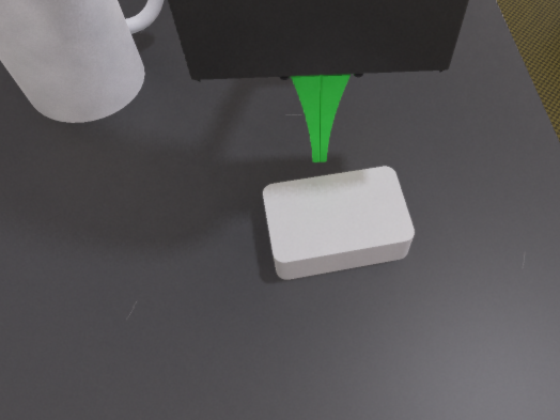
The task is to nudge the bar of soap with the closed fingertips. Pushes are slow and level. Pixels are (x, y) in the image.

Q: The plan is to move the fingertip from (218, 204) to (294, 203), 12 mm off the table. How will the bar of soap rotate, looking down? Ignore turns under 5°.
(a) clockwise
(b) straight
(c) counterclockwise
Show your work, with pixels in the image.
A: In the image, it goes mostly right.
The center of mass is at (336, 221).
The push's line passes above the center of mass.
Pushing right, above the center of mass, turns it clockwise.
Answer: a
